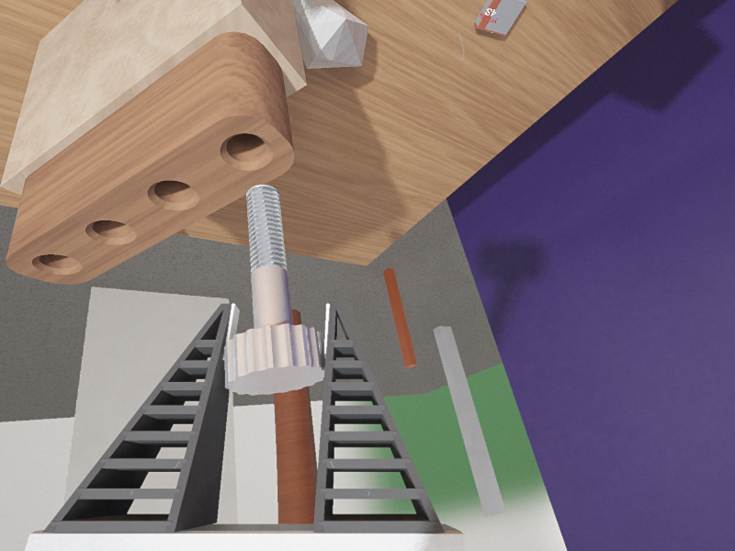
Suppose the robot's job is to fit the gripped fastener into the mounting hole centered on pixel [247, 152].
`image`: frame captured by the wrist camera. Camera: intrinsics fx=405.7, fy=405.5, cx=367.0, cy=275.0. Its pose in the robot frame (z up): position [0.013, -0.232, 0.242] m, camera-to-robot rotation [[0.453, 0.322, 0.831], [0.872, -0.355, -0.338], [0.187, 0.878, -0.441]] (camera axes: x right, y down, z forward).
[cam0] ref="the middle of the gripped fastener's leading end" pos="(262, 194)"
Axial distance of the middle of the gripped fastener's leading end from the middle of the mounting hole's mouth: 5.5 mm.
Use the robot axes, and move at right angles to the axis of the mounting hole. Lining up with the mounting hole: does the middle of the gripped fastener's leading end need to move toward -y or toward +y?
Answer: +y
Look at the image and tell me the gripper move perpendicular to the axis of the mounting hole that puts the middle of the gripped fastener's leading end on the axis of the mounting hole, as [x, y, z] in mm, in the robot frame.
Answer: [-14.4, 6.0, 0.0]
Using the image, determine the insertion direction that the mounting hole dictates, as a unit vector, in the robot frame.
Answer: [0.00, 0.00, -1.00]
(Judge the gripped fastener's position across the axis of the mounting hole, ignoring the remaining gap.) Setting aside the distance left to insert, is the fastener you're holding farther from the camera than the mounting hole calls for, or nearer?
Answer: Farther
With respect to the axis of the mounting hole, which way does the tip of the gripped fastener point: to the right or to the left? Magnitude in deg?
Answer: 0°
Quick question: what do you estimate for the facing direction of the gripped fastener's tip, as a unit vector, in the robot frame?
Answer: [0.02, 0.00, -1.00]
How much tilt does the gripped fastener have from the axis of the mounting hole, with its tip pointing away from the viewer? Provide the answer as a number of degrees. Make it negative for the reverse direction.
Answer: +1
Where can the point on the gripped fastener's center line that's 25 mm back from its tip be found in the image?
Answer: (267, 252)
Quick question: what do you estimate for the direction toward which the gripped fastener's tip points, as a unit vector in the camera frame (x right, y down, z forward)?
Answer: [-0.18, -0.87, 0.46]
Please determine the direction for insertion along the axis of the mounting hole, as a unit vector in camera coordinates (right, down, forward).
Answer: [-0.19, -0.88, 0.44]
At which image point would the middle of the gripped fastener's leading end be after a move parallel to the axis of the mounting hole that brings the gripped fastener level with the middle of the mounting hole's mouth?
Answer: (261, 182)
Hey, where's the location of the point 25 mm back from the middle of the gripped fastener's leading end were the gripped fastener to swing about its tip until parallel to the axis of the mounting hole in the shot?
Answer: (268, 252)
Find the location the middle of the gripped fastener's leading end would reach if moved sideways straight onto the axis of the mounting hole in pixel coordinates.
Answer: (248, 165)
